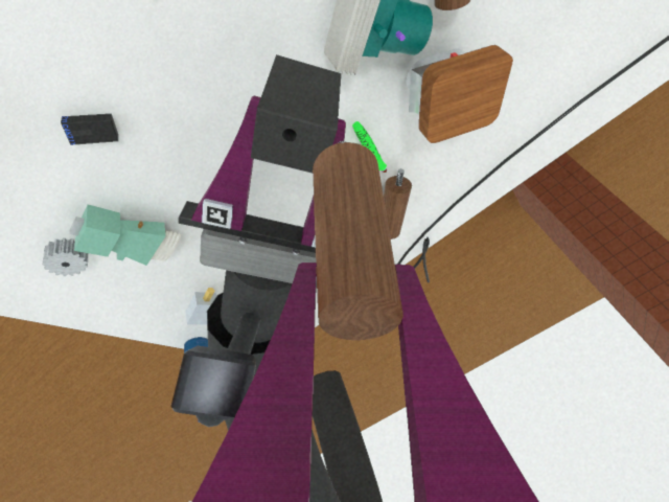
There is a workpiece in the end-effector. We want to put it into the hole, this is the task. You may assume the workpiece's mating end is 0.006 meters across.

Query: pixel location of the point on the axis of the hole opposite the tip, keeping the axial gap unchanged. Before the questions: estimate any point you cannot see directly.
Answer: (283, 164)
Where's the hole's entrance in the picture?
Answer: (289, 135)
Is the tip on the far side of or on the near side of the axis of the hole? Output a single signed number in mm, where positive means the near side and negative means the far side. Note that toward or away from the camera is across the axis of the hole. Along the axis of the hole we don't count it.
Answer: 13.7
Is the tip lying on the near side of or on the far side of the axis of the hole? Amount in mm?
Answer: Near side, 13.7 mm
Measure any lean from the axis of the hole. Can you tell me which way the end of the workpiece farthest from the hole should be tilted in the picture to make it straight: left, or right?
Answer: Left
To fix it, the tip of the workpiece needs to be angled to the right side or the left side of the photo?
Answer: It needs to be angled to the right side.
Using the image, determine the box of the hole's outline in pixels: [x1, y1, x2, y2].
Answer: [282, 128, 296, 141]
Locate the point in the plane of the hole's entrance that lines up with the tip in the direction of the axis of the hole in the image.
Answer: (344, 117)
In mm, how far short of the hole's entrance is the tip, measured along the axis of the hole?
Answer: 24.2 mm
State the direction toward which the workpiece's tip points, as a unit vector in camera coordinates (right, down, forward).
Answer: [-0.03, -0.75, 0.66]
